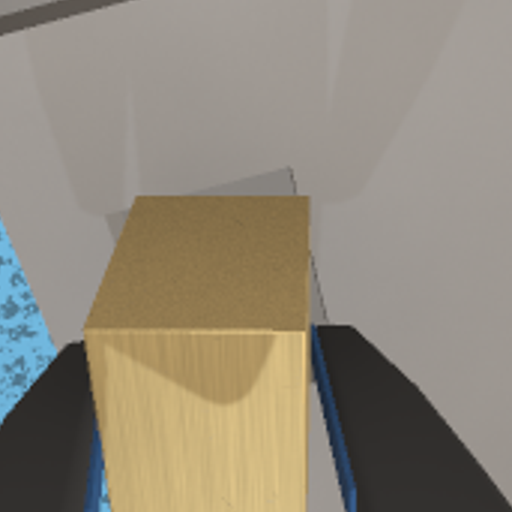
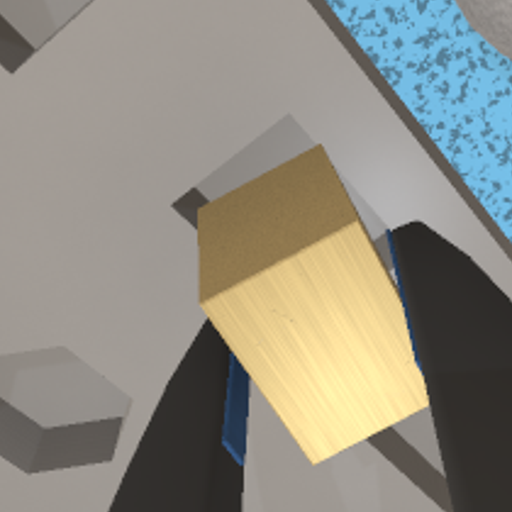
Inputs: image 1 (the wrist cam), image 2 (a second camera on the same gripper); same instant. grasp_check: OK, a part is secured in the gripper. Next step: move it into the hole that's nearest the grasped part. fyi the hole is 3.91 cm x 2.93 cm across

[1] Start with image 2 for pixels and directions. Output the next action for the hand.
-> Swing the part's rear end 6.2 degrees left and 5.4 degrees farther from the camera, pivoting on its leading end. Twist it 12.2 degrees counterclockwise, as seen from its rear end. Shift the part 1.4 mm left and 2.1 mm closer to the camera. Then guide it straight in.
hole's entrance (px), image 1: [229, 300]
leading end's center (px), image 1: [228, 299]
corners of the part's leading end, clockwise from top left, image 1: [136, 194], [310, 194], [310, 392], [157, 390]
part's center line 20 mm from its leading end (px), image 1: [215, 373]
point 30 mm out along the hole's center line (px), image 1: [241, 406]
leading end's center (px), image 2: [303, 251]
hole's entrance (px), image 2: [295, 231]
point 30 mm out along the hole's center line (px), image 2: [298, 319]
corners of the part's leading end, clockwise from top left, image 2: [197, 208], [320, 142], [398, 289], [288, 347]
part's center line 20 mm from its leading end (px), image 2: [318, 300]
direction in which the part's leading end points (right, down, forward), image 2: [-0.20, -0.44, 0.88]
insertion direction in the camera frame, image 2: [-0.09, -0.53, 0.85]
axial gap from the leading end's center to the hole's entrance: 4.3 mm
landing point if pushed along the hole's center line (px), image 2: [303, 240]
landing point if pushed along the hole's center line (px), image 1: [227, 286]
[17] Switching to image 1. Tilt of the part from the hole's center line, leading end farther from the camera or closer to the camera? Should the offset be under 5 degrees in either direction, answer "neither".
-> neither
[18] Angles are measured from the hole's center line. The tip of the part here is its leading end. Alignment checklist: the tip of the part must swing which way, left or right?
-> left
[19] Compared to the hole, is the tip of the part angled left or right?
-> Right.
